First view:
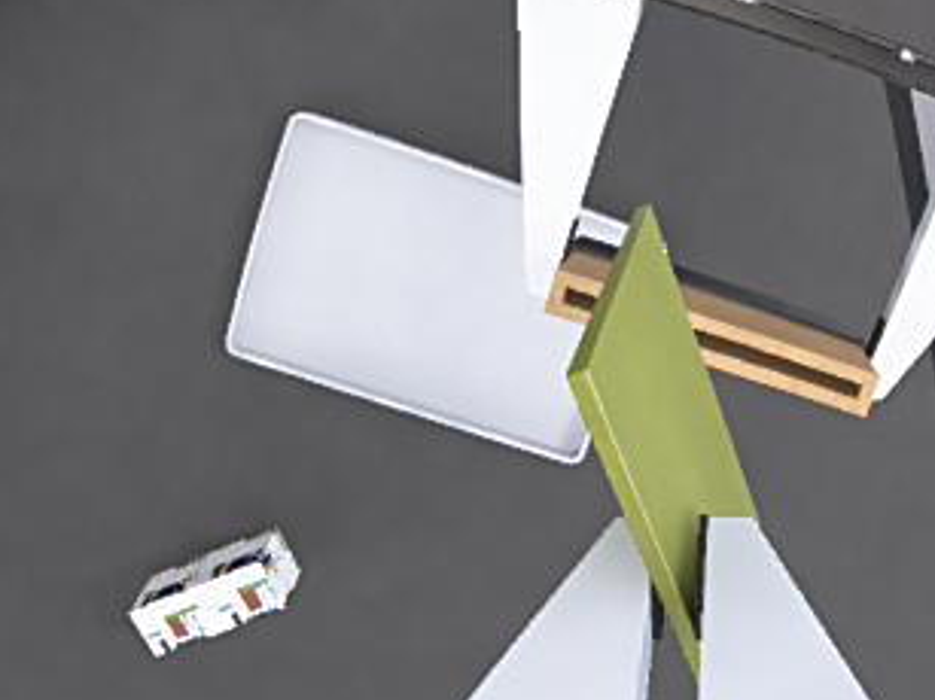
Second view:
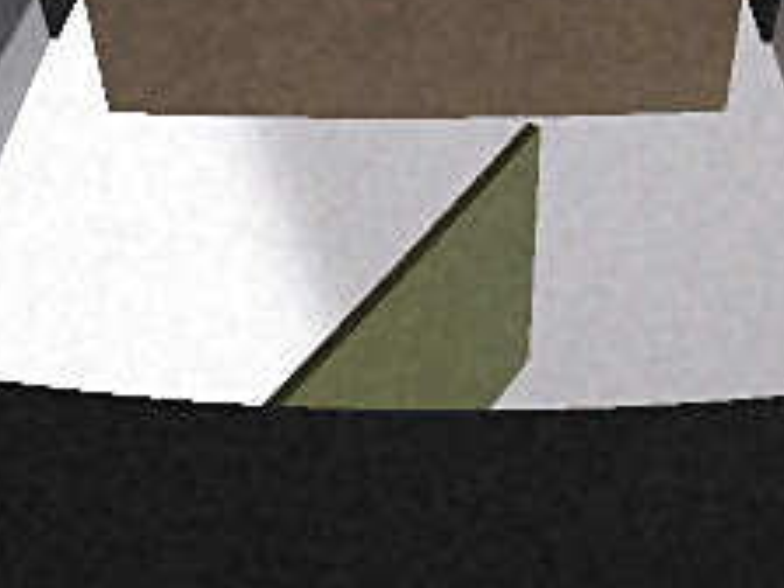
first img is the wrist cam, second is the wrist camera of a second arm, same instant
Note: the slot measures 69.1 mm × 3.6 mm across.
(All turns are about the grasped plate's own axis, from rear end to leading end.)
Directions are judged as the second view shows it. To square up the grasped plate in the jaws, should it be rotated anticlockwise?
yes
